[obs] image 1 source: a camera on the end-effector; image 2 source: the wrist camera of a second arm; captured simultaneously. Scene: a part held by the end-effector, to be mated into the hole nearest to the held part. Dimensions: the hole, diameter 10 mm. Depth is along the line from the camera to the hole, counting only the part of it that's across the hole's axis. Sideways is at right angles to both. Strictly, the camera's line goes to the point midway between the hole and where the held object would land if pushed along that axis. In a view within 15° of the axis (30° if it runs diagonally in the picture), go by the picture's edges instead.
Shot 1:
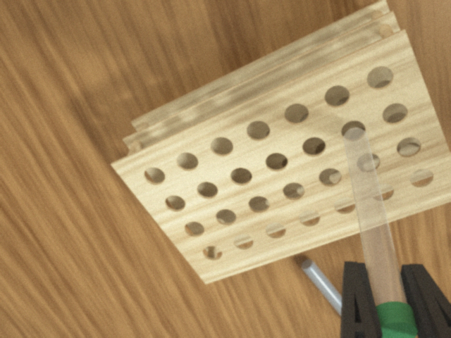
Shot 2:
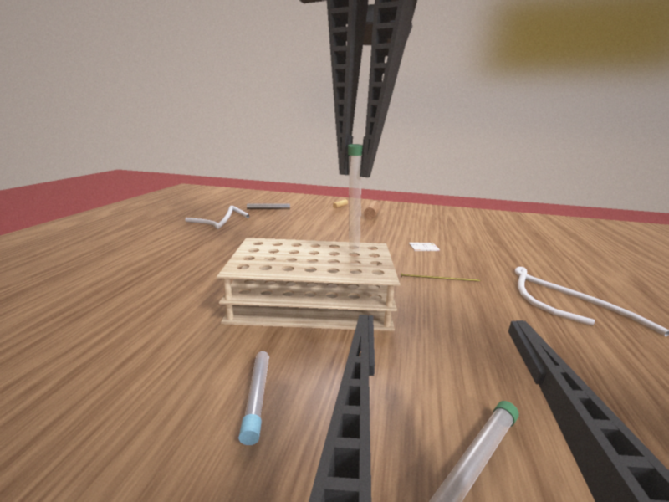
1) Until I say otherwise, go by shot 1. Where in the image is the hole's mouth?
(353, 131)

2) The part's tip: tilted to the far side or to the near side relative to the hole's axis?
near side

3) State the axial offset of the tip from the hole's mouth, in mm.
4.3 mm

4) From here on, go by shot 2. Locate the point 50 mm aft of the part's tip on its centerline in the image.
(355, 194)

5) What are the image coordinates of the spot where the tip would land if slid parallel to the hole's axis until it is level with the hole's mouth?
(354, 254)

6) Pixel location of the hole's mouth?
(354, 254)

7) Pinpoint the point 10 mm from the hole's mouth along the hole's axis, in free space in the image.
(354, 243)

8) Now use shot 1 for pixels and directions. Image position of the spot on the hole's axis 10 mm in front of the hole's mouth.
(356, 143)

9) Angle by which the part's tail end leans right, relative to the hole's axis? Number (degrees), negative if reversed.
-2

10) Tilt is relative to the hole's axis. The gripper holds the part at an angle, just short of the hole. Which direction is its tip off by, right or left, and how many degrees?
Right, 2 degrees

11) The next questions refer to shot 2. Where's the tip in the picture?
(354, 249)

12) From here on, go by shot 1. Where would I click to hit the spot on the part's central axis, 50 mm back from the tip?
(374, 228)

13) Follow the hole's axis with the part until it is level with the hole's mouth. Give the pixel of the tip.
(353, 130)

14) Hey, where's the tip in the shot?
(355, 136)
